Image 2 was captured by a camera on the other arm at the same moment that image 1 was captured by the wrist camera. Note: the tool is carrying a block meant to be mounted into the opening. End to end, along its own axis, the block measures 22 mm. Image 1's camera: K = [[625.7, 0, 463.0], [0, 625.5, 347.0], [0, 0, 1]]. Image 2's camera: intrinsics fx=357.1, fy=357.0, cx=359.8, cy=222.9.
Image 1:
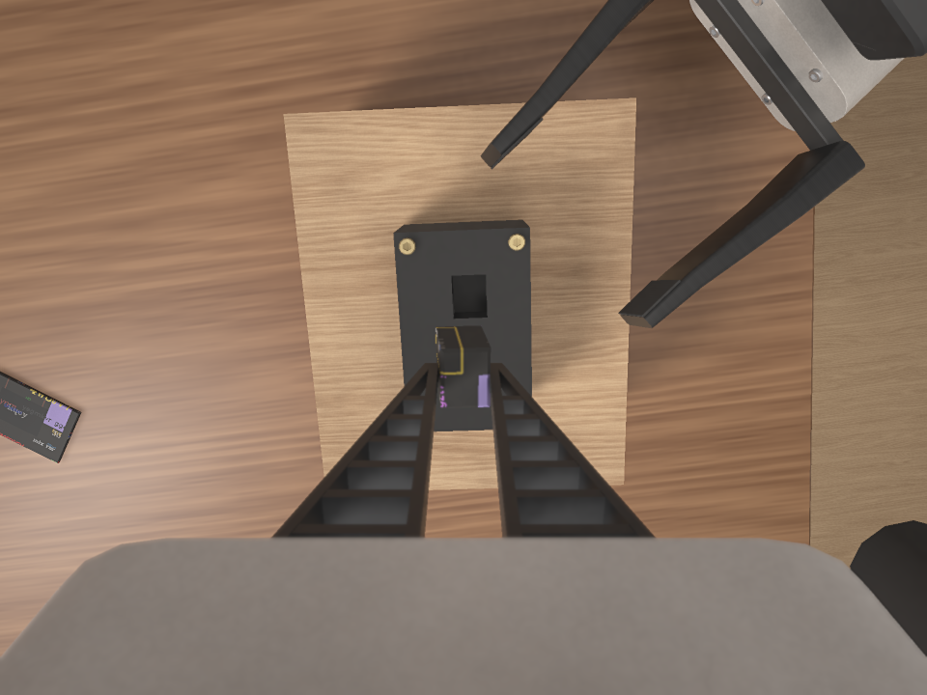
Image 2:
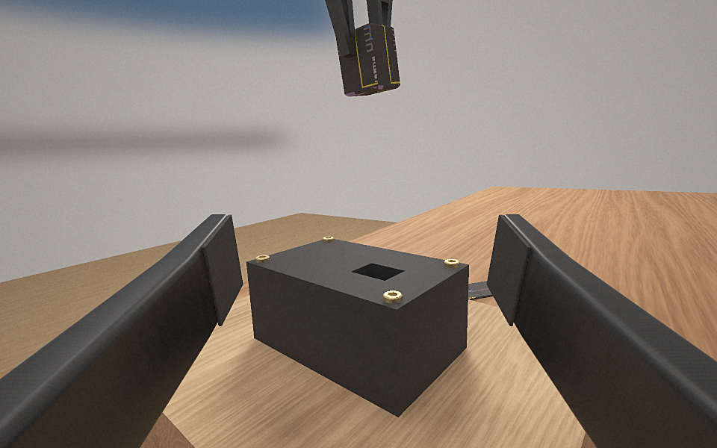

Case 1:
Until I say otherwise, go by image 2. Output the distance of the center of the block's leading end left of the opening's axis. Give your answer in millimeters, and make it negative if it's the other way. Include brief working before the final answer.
Leading end at (372, 92), opening at (377, 271)
Gap along the axis ≈ 72.5 mm
Pushed straight in, it lands at (377, 268)
Its miss has a component of 0.6 px left
Scale that way ≈ 2.33 px/mm
Offset = 0.6 / 2.33 = 0.3 mm
Final answer: 0.3
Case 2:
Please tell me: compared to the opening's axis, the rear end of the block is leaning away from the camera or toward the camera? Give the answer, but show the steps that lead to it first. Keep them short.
Leading end at (372, 92)
20 mm back along its center line: (365, 37)
If it were straight, that would be at (371, 37)
The difference has a component of 0.9 px toward the camera
At about 0.8 px/mm, that's 0.9 / 0.8 = 1.1 mm
Its rear end leans asin(1.1 / 20) = 3° that way, so its leading end points away from the camera
Final answer: toward
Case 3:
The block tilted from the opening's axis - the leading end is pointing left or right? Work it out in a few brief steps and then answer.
Leading end at (372, 92)
20 mm back along its center line: (365, 37)
If it were straight, that would be at (371, 37)
The difference has a component of 6.1 px left
At about 2.63 px/mm, that's 6.1 / 2.63 = 2.3 mm
Its rear end leans asin(2.3 / 20) = 7° that way, so its leading end points right
Final answer: right
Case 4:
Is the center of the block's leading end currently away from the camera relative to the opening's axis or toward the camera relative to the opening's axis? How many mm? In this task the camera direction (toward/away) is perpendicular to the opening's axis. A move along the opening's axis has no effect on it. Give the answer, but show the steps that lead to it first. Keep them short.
Leading end at (372, 92), opening at (377, 271)
Gap along the axis ≈ 72.5 mm
Pushed straight in, it lands at (377, 268)
Its miss has a component of 3.1 px away from the camera
Scale that way ≈ 0.78 px/mm
Offset = 3.1 / 0.78 = 4.0 mm
Final answer: away, 4.0 mm
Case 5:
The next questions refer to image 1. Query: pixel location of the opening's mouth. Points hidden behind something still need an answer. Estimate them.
(469, 296)
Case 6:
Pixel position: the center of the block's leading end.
(458, 352)
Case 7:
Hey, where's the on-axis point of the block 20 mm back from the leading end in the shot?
(465, 376)
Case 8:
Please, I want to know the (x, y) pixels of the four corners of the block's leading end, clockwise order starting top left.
(438, 328), (477, 327), (477, 375), (439, 377)
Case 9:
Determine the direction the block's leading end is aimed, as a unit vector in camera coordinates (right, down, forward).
[-0.10, -0.32, 0.94]
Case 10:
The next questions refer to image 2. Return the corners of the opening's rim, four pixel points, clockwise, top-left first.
(350, 271), (371, 263), (405, 270), (385, 280)
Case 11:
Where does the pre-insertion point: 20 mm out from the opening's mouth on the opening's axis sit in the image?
(376, 225)
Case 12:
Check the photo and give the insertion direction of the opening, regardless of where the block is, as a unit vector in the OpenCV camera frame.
[0.03, 0.98, 0.20]
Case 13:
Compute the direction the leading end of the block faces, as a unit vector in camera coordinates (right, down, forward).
[0.15, 0.96, 0.25]
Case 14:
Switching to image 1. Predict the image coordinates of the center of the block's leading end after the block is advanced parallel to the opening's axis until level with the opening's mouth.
(462, 303)
